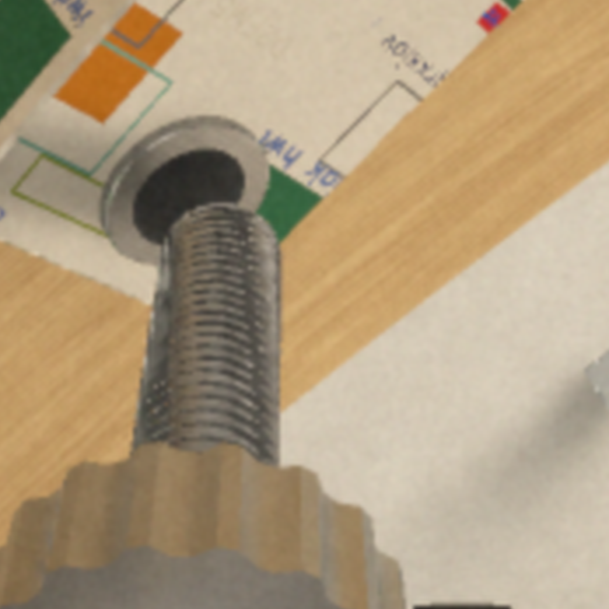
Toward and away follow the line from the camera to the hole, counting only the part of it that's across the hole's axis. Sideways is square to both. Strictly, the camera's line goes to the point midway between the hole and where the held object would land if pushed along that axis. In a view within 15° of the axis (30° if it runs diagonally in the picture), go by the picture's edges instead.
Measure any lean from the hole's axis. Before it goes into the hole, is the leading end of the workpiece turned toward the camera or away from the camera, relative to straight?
away
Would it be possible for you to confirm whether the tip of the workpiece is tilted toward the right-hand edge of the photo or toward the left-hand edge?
It is tilted toward the right-hand edge.
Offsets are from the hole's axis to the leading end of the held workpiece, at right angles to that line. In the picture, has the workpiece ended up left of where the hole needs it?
Yes
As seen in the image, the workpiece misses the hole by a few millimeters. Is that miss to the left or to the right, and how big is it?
To the left, 1 mm
